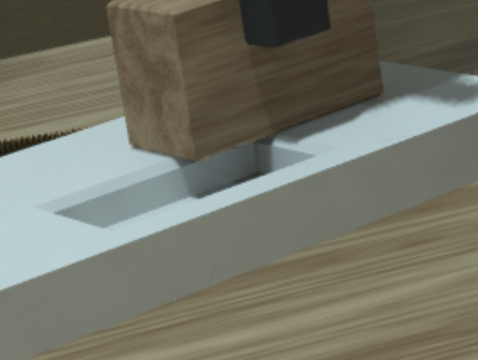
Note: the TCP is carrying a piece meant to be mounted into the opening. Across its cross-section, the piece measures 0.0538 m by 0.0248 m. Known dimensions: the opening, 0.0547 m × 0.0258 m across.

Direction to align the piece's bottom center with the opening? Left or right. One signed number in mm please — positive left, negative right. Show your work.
Bottom at [258, 121], opening at [187, 177]
Gap along the axis ≈ 0.2 mm
Pushed straight in, it lands at [258, 122]
Its miss has a component of 78.4 px right
Scale that way ≈ 4.62 px/mm
Offset = 78.4 / 4.62 = 17.0 mm
Answer: 17.0
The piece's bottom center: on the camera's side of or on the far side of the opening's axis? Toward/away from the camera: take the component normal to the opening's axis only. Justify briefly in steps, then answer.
Bottom at [258, 121], opening at [187, 177]
Gap along the axis ≈ 0.2 mm
Pushed straight in, it lands at [258, 122]
Its miss has a component of 43.1 px away from the camera
Scale that way ≈ 1.26 px/mm
Offset = 43.1 / 1.26 = 34.2 mm
Answer: Far side
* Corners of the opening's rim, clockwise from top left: [45, 205], [252, 133], [326, 148], [114, 226]
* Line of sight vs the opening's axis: 74 deg
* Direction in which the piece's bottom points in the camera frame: [0.15, 0.95, 0.28]
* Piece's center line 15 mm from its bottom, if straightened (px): [248, 57]
